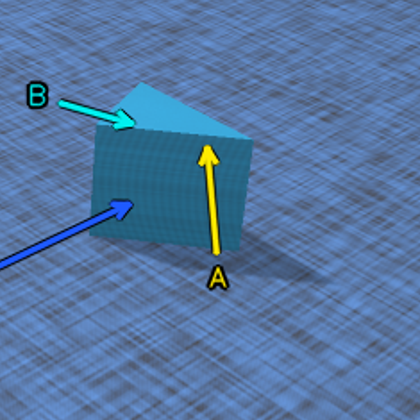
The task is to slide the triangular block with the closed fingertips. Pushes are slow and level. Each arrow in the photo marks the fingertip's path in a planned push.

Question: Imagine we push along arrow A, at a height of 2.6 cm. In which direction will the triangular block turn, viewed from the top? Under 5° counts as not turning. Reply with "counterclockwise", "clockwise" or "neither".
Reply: counterclockwise
